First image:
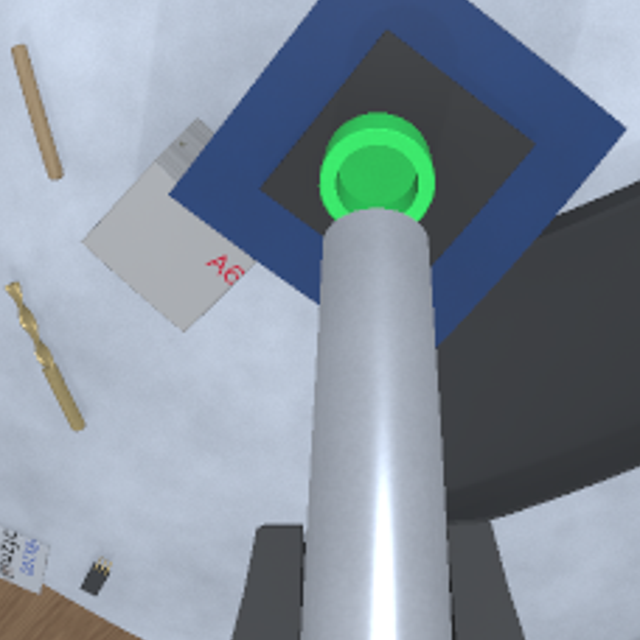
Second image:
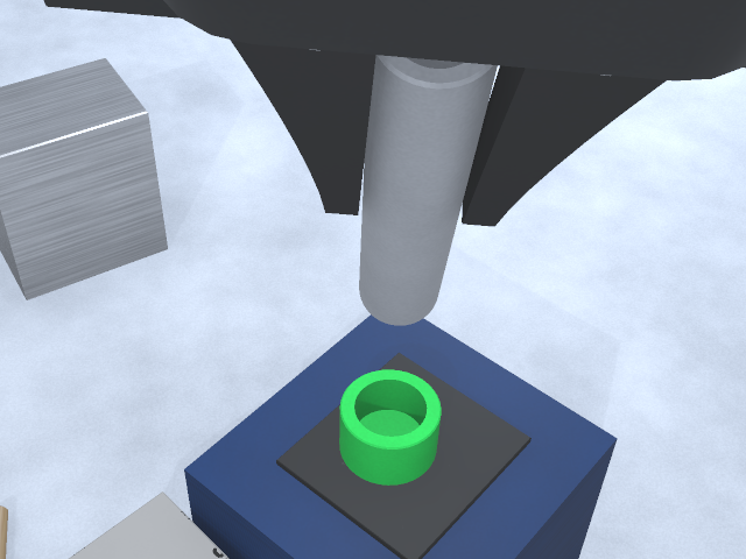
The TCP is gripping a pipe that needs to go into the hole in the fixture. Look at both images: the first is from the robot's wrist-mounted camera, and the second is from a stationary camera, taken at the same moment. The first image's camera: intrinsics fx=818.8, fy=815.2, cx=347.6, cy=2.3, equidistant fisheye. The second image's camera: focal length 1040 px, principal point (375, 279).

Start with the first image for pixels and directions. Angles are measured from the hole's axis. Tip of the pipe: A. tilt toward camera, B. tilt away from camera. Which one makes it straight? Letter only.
B
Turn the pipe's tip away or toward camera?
away
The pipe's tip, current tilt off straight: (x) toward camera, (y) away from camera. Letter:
x
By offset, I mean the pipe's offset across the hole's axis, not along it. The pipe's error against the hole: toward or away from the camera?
Toward
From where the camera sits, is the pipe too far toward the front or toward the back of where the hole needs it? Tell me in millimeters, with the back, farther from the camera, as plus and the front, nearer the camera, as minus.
-2.1 mm
